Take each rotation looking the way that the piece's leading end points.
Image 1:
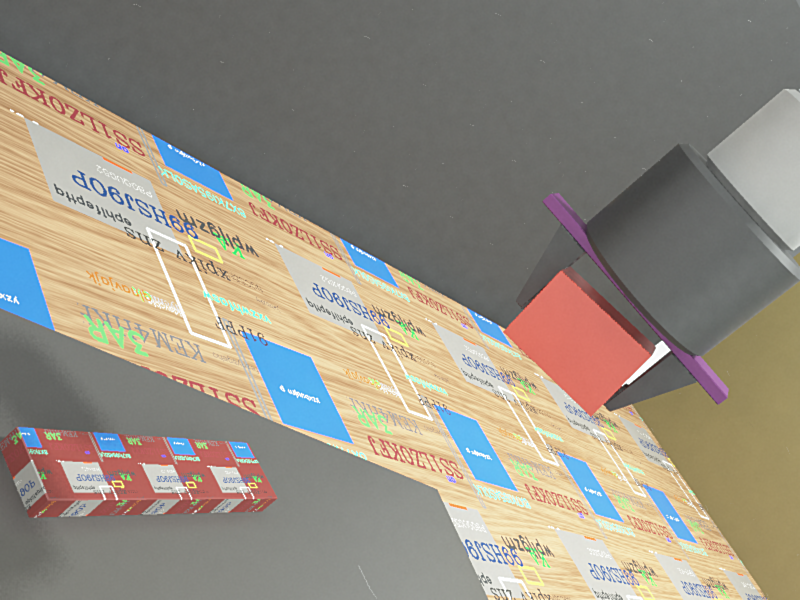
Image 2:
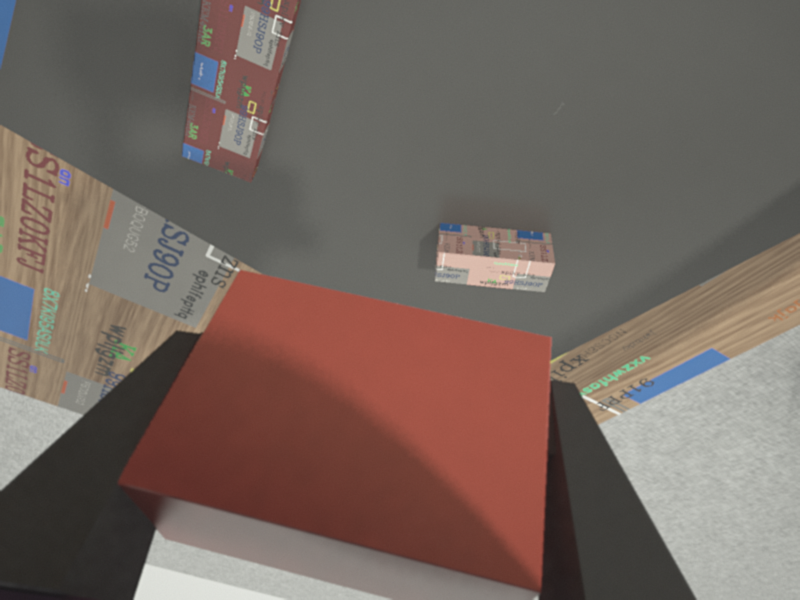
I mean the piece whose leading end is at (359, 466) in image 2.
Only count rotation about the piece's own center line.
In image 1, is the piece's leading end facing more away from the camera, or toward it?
Toward
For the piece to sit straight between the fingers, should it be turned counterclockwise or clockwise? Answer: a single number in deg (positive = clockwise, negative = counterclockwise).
-6.2
